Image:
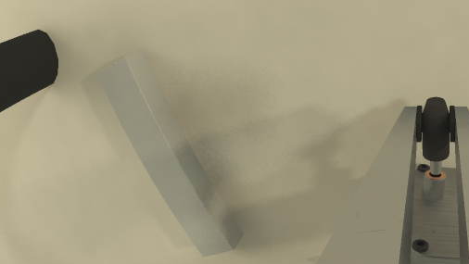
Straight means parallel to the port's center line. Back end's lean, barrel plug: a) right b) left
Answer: b
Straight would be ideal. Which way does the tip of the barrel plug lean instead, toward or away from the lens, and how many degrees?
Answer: Away from the lens, 9°
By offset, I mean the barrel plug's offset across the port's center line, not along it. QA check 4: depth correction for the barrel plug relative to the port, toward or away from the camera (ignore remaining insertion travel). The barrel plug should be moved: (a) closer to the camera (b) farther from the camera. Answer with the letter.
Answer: b
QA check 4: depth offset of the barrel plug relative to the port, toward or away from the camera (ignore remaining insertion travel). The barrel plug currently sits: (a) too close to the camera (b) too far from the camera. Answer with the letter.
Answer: a
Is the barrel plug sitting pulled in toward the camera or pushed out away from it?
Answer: Pulled in toward the camera, 1.7 mm.
